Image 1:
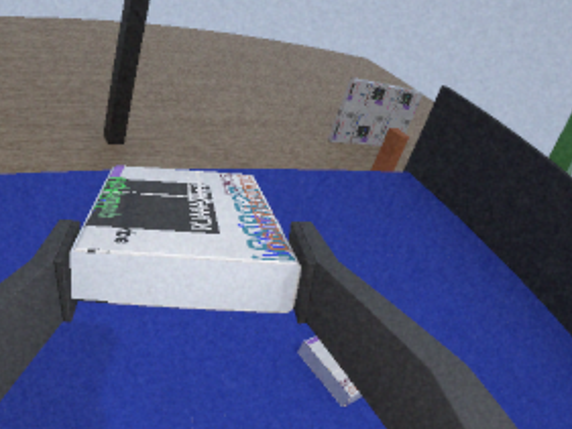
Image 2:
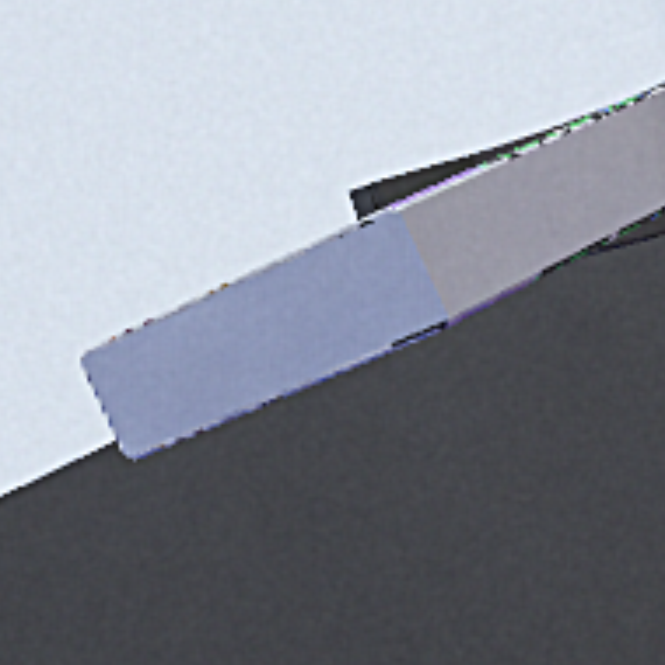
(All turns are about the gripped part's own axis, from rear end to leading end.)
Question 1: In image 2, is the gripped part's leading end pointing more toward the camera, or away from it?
toward
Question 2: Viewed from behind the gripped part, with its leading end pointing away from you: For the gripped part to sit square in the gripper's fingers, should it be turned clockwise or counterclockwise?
counterclockwise
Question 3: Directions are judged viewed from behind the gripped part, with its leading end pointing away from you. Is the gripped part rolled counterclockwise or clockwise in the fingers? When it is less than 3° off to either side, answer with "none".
clockwise
